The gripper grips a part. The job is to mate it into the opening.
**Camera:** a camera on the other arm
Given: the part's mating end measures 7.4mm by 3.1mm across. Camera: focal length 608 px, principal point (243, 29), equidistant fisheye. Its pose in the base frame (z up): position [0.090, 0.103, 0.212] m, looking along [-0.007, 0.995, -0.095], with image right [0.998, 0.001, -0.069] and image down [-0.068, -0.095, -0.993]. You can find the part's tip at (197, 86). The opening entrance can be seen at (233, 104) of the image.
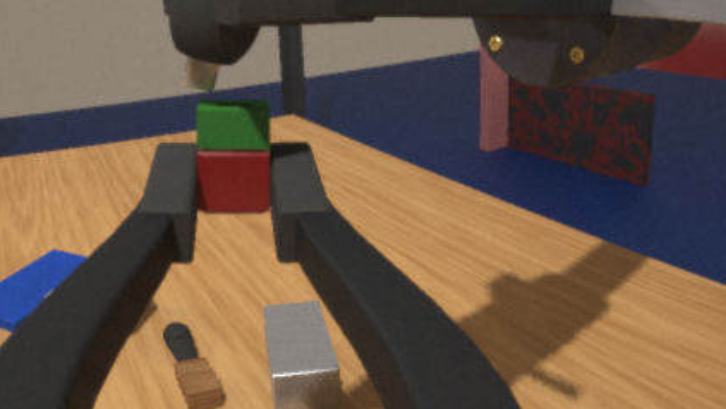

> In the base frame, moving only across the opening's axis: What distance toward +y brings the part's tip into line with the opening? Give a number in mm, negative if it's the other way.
-0.2

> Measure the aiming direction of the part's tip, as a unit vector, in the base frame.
[-0.33, 0.10, -0.94]

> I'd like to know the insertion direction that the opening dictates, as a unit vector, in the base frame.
[-0.07, 0.00, -1.00]

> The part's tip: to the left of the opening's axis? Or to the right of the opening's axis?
left

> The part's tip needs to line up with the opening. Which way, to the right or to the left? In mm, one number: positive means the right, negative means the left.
8.0

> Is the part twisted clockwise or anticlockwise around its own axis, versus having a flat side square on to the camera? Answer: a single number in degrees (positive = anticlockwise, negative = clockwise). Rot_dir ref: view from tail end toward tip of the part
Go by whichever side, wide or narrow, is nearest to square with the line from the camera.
6

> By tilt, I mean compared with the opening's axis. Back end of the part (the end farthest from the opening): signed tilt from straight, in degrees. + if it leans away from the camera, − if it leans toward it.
-7°

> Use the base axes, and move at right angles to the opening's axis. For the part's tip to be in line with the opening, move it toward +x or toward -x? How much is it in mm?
+x, 8.0 mm

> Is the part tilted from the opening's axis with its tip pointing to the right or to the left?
left

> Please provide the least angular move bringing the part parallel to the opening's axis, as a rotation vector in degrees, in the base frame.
[-6, -15, 0]
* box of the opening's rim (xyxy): [214, 102, 252, 106]
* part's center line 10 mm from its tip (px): (208, 43)
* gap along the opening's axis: 4.0 mm
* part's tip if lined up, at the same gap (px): (233, 87)
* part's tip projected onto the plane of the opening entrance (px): (197, 104)
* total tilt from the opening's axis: 16°
